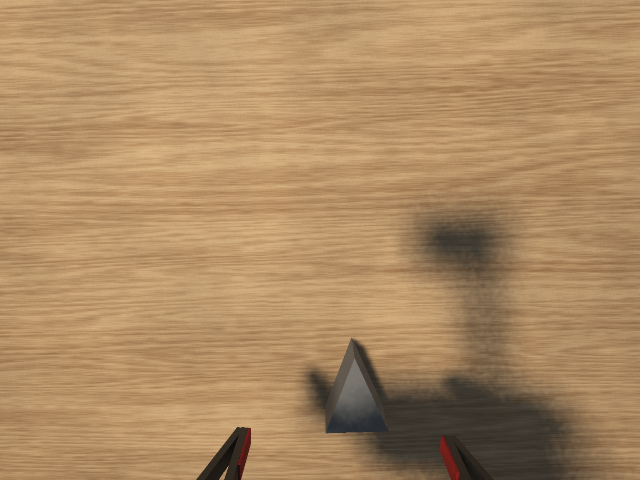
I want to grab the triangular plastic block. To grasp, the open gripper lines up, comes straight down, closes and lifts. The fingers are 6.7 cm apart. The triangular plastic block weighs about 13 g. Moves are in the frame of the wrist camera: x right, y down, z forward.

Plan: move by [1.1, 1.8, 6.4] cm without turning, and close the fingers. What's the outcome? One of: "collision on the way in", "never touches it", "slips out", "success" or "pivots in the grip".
success
